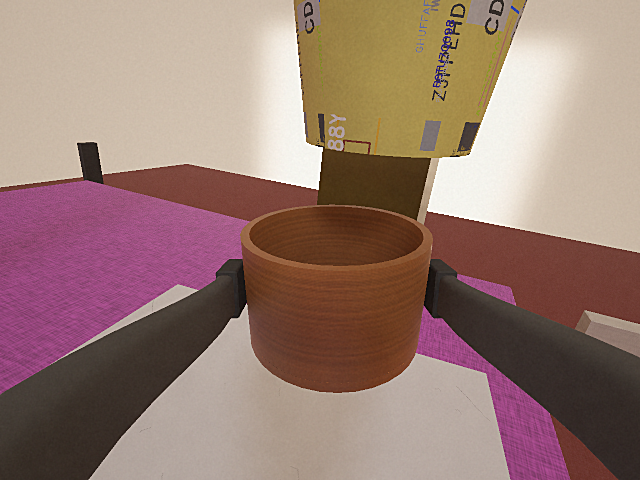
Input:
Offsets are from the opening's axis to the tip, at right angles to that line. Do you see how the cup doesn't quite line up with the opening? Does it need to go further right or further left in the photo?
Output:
It needs to go further left.
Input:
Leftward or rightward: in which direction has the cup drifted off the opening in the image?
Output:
Rightward
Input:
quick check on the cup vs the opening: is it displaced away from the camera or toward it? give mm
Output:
away from the camera, 7.3 mm
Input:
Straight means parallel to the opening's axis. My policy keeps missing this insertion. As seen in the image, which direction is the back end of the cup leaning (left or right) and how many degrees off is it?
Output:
Right, 3 degrees
